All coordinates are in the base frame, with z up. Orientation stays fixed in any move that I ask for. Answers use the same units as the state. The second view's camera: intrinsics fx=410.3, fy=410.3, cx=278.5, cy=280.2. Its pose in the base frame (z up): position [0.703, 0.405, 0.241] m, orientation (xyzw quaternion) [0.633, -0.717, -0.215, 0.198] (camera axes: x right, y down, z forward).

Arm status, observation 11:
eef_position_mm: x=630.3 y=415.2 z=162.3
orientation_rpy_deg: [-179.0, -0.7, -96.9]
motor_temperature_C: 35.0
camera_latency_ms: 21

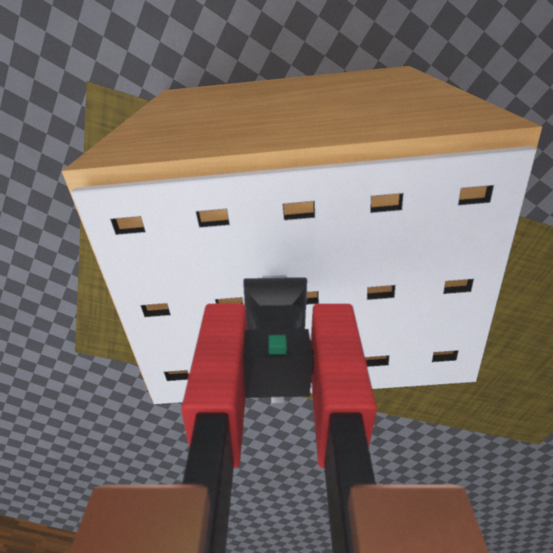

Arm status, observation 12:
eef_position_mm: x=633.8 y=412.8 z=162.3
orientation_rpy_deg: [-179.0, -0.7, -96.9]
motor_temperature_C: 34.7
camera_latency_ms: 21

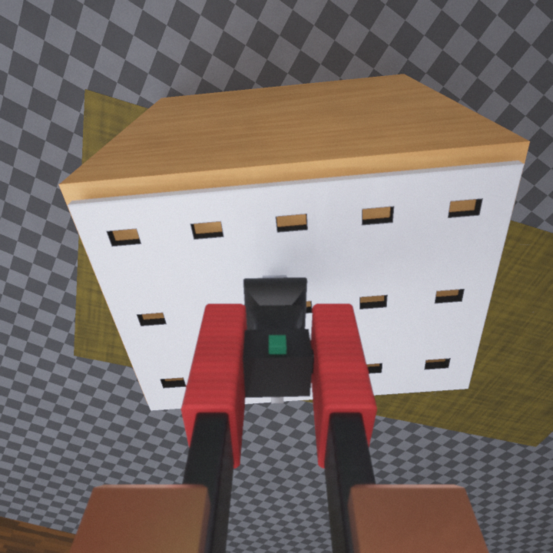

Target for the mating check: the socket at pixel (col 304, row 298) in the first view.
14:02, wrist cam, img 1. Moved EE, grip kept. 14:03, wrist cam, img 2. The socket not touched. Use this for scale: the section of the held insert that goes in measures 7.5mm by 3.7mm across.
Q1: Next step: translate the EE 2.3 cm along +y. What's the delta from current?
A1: x=0.0 y=23.0 z=0.0
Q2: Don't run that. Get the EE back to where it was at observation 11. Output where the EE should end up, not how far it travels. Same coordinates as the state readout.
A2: x=630.3 y=415.2 z=162.3
